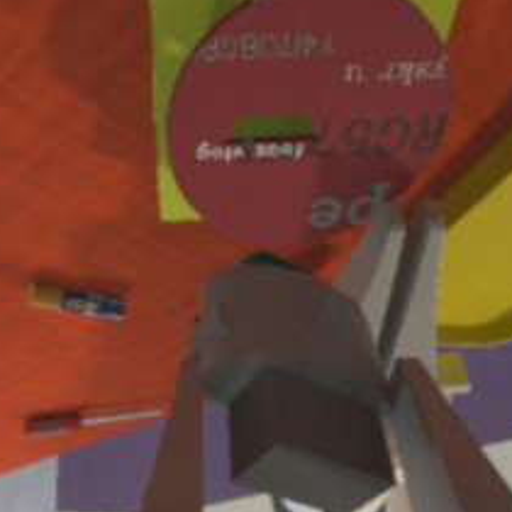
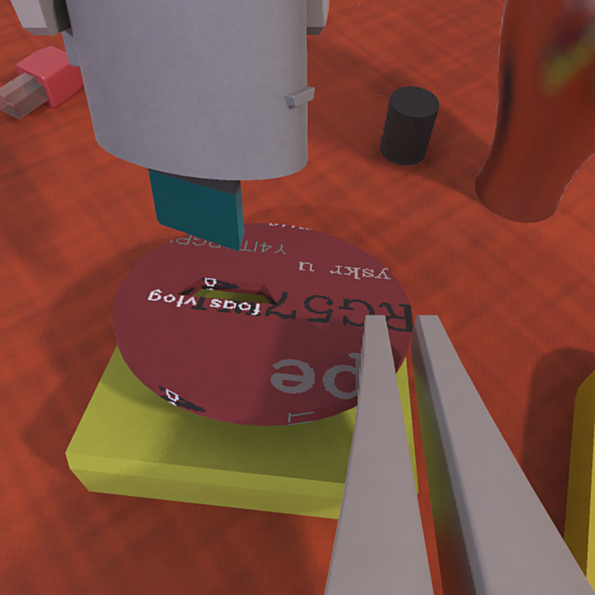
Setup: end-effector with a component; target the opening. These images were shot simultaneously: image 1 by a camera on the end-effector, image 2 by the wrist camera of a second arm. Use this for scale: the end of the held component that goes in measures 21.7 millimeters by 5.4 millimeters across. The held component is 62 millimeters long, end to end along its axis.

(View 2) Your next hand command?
Swing the component's tail end 4.6° right and 4.3° closer to the camera, pivoting on its tip. Roll it 29.8° counterclockwise, as seen from its tail end. Shift the component 5.1 mm right and 20.3 mm farther from the camera. Then push it straight in.
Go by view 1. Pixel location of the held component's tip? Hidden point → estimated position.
(281, 267)
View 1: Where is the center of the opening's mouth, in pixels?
(272, 129)
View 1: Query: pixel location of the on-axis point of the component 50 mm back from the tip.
(306, 429)
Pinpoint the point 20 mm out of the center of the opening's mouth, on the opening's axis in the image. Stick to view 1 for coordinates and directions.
(287, 173)
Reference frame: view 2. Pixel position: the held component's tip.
(206, 232)
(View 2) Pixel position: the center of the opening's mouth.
(230, 290)
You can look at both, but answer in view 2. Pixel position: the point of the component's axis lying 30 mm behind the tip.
(187, 74)
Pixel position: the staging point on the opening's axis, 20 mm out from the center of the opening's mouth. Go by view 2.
(230, 223)
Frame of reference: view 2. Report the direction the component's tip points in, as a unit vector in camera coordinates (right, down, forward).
[0.02, 0.82, 0.57]
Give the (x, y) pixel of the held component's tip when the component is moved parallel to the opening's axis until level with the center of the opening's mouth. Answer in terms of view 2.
(209, 344)
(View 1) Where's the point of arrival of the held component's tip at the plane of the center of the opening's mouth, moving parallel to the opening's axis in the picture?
(261, 196)
